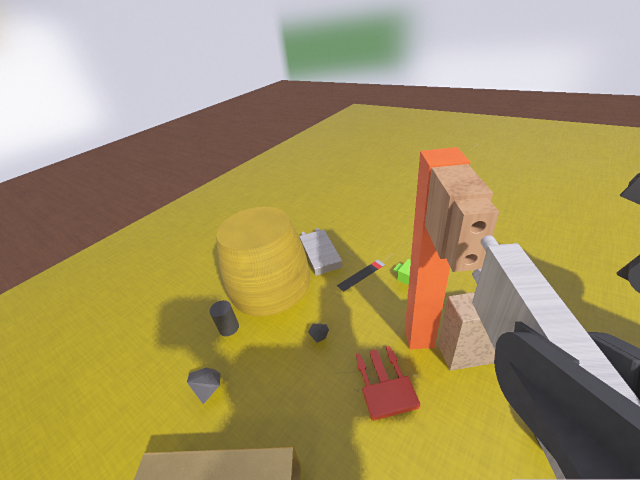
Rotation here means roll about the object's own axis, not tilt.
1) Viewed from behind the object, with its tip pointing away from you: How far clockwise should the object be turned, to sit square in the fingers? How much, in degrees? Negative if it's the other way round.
6

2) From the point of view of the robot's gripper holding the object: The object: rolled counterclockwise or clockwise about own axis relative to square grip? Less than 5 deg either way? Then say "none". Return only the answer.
counterclockwise

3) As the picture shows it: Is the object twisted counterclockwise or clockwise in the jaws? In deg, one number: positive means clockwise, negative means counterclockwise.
-6

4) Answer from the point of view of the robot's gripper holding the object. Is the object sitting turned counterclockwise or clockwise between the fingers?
counterclockwise
